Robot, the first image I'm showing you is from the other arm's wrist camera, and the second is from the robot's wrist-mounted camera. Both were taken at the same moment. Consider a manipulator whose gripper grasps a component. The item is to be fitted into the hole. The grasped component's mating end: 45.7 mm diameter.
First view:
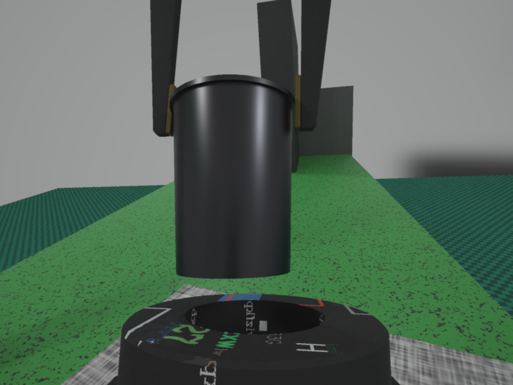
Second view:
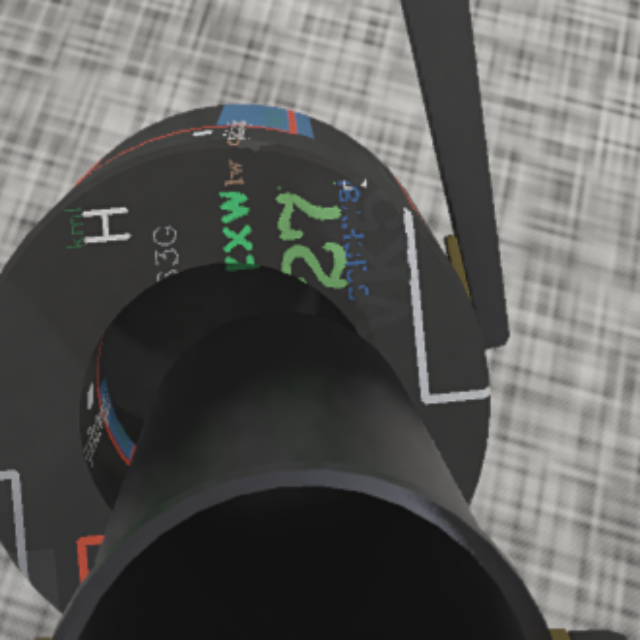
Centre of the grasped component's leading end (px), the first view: [233, 271]
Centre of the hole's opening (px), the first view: [254, 313]
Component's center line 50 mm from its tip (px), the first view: [233, 152]
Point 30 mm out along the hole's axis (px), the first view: [256, 236]
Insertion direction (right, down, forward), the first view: [-0.02, 0.99, -0.16]
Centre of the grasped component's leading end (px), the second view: [280, 451]
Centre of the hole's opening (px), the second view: [230, 414]
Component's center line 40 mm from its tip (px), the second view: [290, 583]
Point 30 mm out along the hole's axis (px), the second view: [221, 494]
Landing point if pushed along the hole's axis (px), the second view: [280, 413]
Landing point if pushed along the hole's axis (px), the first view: [232, 311]
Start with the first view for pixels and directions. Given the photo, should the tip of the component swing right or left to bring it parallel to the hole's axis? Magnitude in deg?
Left, 2°
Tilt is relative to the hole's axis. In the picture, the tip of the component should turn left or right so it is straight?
left
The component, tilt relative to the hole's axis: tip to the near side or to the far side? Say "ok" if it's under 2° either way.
ok
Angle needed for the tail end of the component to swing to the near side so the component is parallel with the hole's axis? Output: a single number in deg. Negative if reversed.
-1
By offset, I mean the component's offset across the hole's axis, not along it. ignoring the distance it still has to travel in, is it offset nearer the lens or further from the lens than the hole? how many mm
further from the lens, 2 mm
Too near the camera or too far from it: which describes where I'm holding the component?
Too far from it.
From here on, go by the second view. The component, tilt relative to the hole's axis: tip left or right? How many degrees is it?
Left, 2°
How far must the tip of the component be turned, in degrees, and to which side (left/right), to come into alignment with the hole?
2 degrees, right
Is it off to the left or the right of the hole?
right
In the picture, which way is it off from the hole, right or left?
right
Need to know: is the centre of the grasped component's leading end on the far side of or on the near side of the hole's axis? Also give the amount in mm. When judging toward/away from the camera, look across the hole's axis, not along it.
Near side, 1 mm
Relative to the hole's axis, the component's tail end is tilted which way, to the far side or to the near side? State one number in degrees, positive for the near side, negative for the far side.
1
